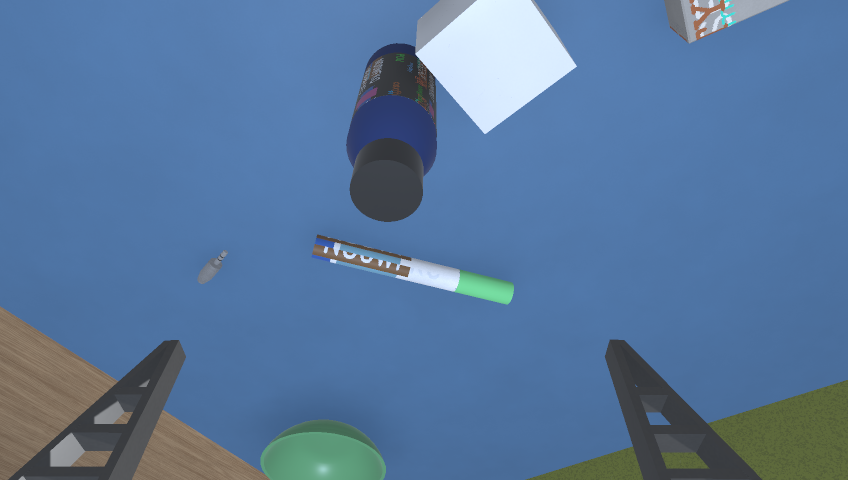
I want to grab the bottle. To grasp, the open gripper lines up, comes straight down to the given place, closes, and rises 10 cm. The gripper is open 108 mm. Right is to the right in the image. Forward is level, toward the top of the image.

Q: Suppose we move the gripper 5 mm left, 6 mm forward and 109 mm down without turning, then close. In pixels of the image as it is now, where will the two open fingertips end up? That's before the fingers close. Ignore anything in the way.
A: (263, 133) and (528, 131)

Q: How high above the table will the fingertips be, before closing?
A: 89 mm

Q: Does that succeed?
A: No

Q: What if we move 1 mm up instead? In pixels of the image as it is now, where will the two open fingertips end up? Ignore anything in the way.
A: (180, 351) and (608, 351)

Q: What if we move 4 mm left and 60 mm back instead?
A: (221, 472) and (556, 473)
